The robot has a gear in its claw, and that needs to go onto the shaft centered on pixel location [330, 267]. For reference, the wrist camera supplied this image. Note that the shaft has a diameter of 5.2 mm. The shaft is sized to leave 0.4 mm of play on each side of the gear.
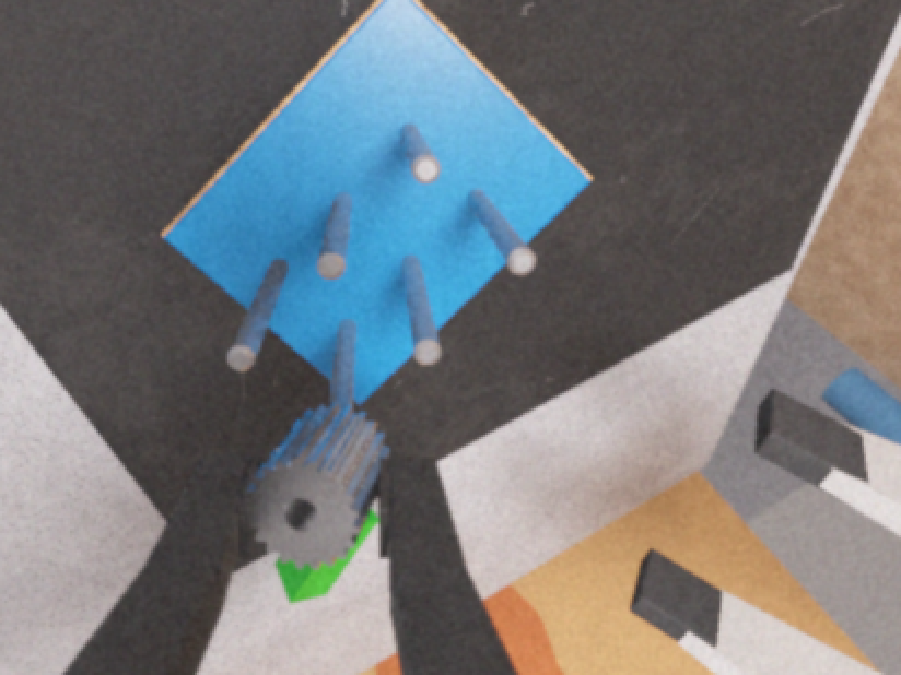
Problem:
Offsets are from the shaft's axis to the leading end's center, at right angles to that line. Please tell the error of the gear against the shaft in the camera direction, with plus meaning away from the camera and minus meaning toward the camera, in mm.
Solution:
+34.2 mm

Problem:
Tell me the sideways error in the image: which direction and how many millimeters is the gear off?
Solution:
Right, 5.6 mm

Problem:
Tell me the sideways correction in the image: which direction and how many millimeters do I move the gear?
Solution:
Left, 5.6 mm

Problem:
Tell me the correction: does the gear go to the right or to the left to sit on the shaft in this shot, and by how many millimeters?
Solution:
To the left, 5.6 millimeters

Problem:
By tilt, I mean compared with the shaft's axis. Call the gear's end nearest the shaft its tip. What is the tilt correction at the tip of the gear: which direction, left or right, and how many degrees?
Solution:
Left, 15°

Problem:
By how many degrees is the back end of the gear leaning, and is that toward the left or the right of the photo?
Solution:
15°, toward the left.
